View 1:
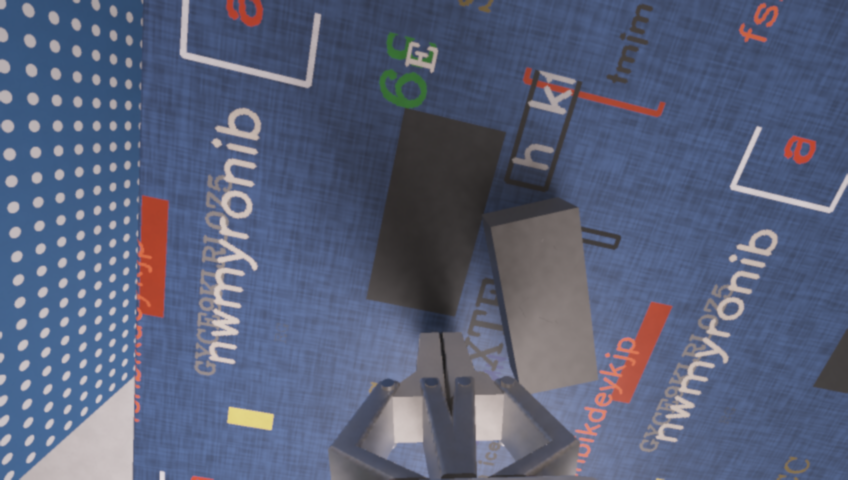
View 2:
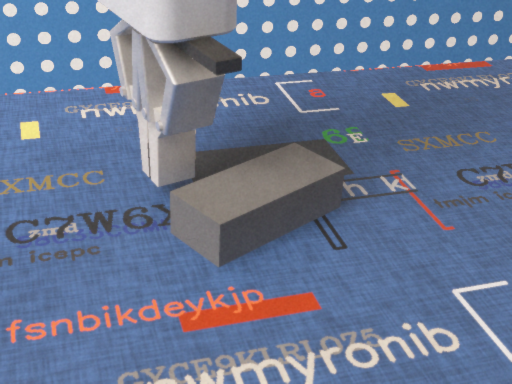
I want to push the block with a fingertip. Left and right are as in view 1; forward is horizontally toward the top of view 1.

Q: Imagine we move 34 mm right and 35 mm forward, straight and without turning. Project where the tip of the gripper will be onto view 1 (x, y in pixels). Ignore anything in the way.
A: (523, 278)

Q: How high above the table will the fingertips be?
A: 10 mm

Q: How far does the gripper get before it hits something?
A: About 22 mm

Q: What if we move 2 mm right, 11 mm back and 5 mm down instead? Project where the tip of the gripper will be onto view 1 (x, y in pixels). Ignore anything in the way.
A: (445, 366)
